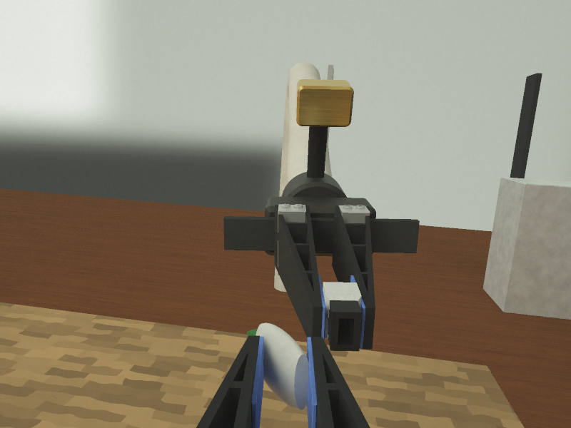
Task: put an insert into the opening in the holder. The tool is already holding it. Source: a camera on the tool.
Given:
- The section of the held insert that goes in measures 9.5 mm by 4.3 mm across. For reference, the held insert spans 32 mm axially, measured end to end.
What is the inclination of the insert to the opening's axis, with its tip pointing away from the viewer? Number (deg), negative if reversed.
2.9

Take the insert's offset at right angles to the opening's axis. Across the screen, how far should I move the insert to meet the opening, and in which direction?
34.5 mm to the right

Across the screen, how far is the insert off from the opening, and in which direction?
34.5 mm to the left

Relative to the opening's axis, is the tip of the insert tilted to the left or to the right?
Left

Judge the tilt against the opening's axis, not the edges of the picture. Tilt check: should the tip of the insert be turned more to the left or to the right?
right
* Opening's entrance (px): [345, 331]
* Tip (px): [251, 338]
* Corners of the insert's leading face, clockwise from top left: [247, 331], [254, 329], [254, 346], [247, 348]
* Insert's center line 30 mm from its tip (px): [298, 378]
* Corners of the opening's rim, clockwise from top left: [338, 318], [354, 318], [352, 344], [337, 344]
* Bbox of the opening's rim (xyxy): [337, 318, 354, 344]
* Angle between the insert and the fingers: 33.4 deg
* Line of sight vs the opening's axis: 31.5 deg
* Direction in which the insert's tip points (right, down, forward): [-0.54, -0.15, 0.83]
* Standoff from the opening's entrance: 2.8 mm
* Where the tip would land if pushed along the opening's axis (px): [251, 334]
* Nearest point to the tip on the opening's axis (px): [346, 336]
